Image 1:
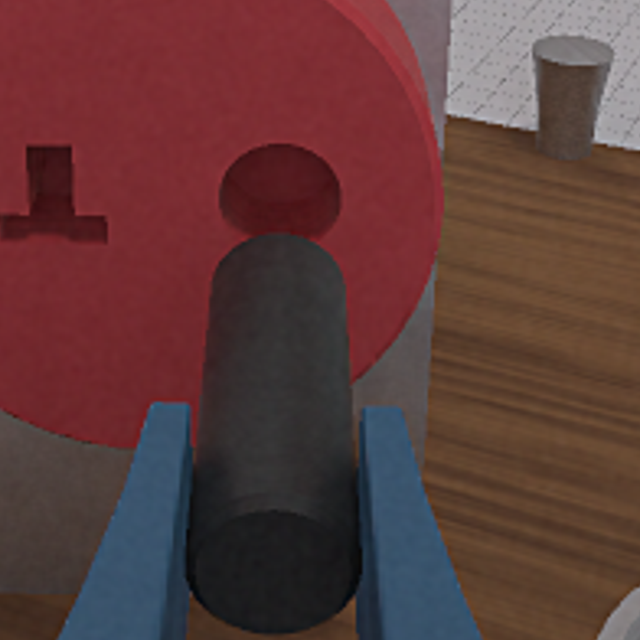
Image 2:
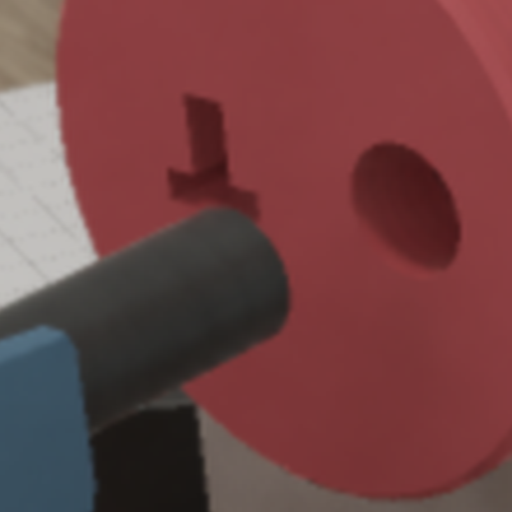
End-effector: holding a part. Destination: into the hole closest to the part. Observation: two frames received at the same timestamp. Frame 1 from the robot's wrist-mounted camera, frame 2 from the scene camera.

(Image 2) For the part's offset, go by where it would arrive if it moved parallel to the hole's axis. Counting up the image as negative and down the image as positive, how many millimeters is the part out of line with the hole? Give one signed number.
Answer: -1.9 mm
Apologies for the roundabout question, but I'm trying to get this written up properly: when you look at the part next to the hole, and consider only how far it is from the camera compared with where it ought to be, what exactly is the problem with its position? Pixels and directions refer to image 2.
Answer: It's too close to the camera
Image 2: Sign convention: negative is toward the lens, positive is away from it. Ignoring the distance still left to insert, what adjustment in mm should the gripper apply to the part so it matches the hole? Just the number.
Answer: 1.1
